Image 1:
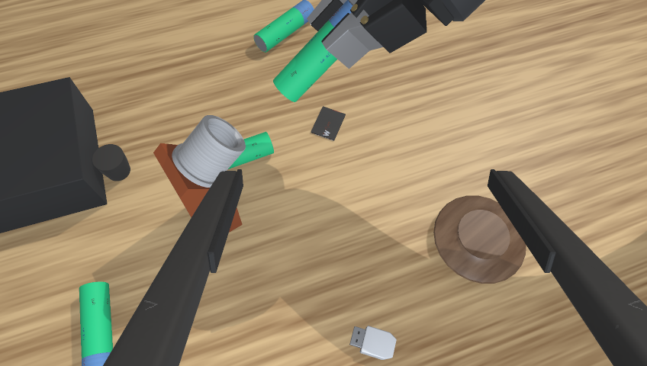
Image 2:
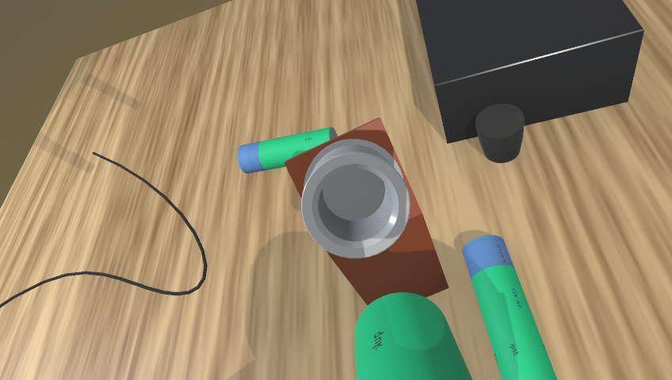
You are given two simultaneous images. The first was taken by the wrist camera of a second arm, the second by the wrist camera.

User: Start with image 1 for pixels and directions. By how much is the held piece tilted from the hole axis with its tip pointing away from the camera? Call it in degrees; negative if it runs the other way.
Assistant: -2
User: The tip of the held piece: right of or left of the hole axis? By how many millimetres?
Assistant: Right, 11.9 mm
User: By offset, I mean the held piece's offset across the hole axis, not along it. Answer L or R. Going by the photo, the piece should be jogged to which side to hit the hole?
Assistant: L
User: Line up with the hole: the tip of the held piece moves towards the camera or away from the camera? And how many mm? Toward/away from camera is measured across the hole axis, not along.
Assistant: Towards, 18.2 mm
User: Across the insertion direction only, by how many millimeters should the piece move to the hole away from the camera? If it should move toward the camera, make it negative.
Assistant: -18.2 mm
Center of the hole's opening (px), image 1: [224, 133]
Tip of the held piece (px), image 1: [284, 91]
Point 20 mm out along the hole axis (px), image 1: [242, 111]
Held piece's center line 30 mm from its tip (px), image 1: [315, 58]
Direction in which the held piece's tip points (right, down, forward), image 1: [-0.70, 0.64, 0.34]
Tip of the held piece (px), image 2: [401, 334]
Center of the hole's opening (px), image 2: [355, 206]
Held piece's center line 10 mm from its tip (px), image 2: [407, 362]
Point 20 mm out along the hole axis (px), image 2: [356, 222]
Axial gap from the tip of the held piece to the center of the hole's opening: 43.7 mm
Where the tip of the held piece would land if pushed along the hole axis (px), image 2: [384, 266]
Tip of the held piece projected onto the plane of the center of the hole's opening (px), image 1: [245, 135]
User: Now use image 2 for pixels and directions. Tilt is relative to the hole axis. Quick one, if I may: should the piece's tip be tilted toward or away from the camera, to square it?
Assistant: Away
